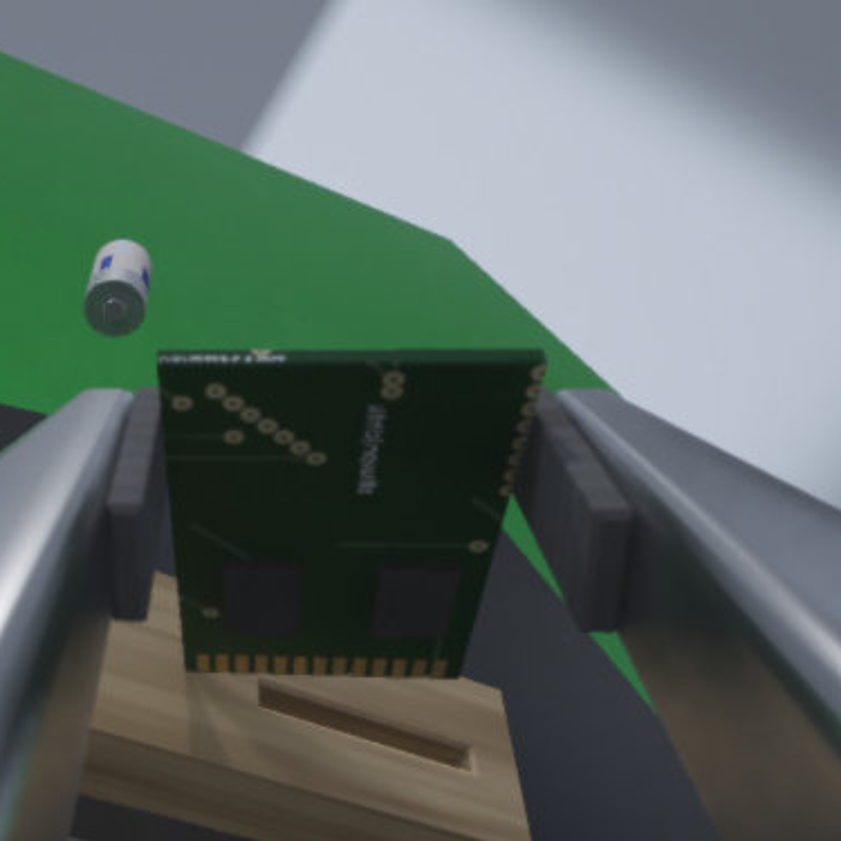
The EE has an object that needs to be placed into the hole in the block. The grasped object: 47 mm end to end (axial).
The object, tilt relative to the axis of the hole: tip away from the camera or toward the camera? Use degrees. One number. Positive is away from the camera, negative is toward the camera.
26
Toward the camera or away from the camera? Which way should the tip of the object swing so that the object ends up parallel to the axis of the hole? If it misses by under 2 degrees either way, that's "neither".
Toward
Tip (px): (319, 669)
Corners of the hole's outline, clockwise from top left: (261, 682), (470, 749), (474, 771), (262, 704)
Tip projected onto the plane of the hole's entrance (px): (278, 698)
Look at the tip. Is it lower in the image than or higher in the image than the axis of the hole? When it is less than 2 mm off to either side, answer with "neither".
Higher
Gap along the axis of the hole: 8 mm
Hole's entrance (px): (371, 728)
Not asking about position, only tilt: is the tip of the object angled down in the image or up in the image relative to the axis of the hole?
Down
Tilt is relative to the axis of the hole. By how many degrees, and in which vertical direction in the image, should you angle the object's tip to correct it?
20° up
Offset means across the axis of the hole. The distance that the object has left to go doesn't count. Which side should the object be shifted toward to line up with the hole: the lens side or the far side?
the far side
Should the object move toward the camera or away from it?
away
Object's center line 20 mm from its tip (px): (329, 561)
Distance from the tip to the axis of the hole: 12 mm
